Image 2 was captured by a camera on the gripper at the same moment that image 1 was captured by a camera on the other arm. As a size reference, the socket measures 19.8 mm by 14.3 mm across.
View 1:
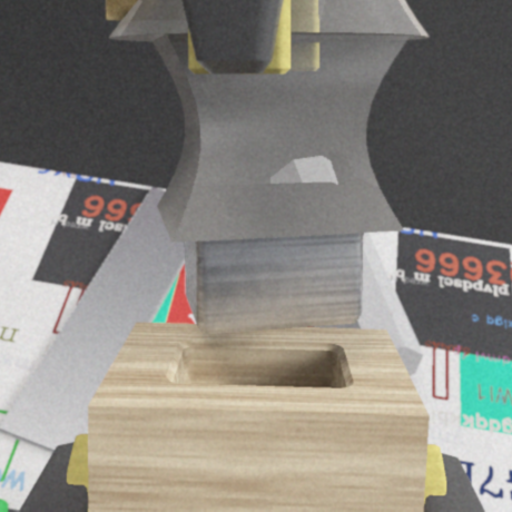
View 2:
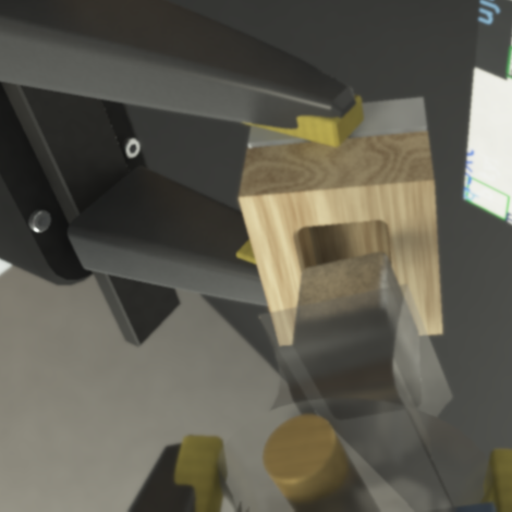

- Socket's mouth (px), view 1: (260, 361)
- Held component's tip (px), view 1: (270, 311)
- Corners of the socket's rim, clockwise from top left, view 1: (184, 340), (337, 345), (348, 386), (170, 380)
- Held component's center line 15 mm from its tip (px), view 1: (270, 189)
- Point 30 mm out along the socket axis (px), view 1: (268, 111)
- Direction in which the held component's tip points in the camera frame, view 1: [0.00, 0.98, 0.18]
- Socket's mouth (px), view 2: (348, 271)
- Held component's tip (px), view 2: (361, 300)
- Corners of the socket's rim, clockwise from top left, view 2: (296, 230), (387, 222), (396, 308), (314, 314)
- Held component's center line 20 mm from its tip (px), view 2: (357, 404)
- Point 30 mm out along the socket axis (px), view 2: (348, 430)
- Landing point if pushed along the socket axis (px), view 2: (361, 274)
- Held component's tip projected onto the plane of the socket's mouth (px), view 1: (268, 356)
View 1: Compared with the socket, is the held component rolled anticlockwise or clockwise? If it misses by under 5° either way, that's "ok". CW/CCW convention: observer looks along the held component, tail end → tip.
Anticlockwise
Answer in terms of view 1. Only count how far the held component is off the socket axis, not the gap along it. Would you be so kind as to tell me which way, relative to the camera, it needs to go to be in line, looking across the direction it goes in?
Toward the camera
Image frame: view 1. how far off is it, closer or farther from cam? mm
farther, 2 mm
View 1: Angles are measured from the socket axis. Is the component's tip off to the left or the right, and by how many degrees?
The right, 2°
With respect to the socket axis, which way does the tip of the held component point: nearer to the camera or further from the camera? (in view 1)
Further
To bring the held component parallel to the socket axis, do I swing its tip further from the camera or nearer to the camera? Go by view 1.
Nearer
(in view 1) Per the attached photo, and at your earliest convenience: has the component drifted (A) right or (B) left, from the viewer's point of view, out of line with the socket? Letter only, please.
A
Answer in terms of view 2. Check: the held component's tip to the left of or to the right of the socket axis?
Right
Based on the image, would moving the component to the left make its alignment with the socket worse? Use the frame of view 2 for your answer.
No
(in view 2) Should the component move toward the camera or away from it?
toward
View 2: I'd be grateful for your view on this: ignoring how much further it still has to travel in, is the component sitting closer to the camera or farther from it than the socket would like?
farther
